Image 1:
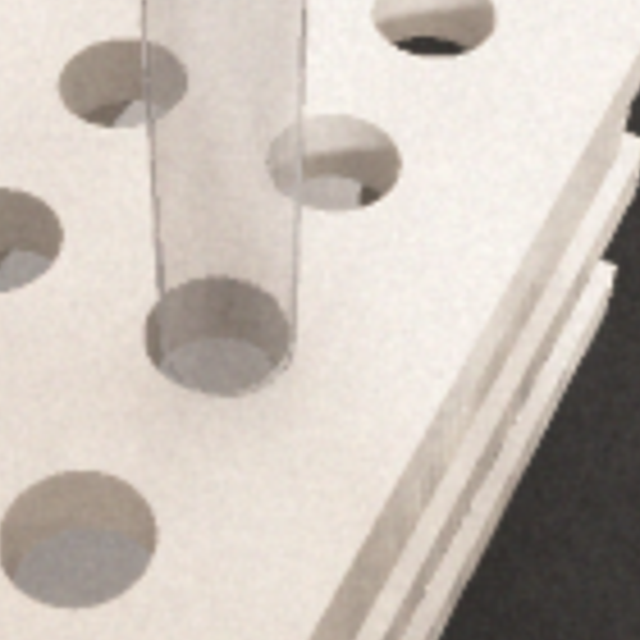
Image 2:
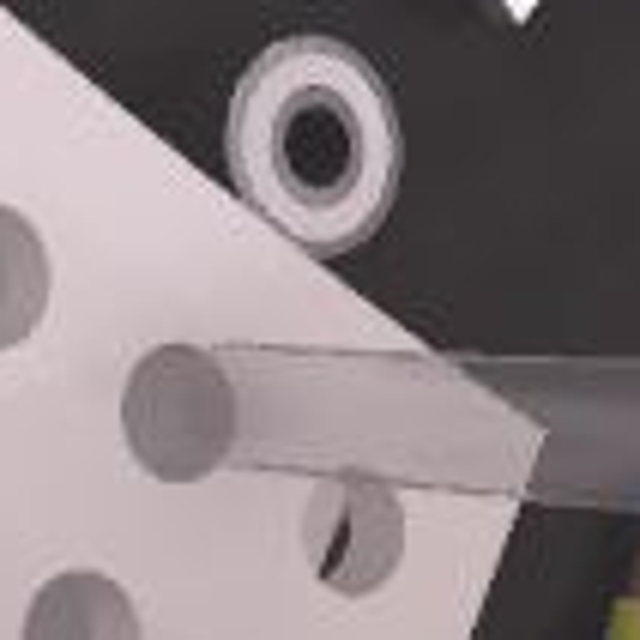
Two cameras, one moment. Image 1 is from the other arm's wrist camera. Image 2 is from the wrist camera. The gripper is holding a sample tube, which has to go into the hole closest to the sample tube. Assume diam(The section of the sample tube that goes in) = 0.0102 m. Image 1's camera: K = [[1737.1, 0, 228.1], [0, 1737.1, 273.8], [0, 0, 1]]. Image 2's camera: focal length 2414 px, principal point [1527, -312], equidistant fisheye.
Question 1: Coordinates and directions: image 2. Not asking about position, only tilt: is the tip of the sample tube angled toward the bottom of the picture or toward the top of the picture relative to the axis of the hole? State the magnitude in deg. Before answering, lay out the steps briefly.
Tip at [227, 404]
30 mm back along its center line: [459, 424]
If it were straight, that would be at [457, 426]
The difference has a component of 2.9 px toward the top of the picture
At about 13.8 px/mm, that's 2.9 / 13.8 = 0.2 mm
Its rear end leans asin(0.2 / 30) = 0° that way
Final answer: 0°
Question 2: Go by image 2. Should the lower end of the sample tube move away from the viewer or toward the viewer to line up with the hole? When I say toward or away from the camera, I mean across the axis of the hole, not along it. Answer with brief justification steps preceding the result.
Image 2: tip at [227, 404], hole at [179, 413]
Image 1: tip at [228, 347], hole at [216, 333]
Let g be the gap along the axis, d the offset away from image 2's camera, and s the offset downward in image 2
s ≈ -1.2 mm
In image 2 it looks 4.0 mm out along the axis: 0.55 g + 0.84 d = 4.0
In image 1 it looks -1.1 mm out along the axis: 0.61 g - 0.79 d + 0.08 s = -1.1
Solving: g = 2.4 mm, d = 3.2 mm
Final answer: Toward
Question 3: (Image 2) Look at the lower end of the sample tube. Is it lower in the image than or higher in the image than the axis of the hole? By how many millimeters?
1.2 mm higher
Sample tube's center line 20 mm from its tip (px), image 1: [226, 166]
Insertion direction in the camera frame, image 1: [0.01, 0.64, 0.77]
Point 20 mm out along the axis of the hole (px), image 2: [321, 429]
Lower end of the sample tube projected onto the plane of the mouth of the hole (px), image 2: [211, 402]
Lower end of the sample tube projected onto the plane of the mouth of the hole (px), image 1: [228, 366]
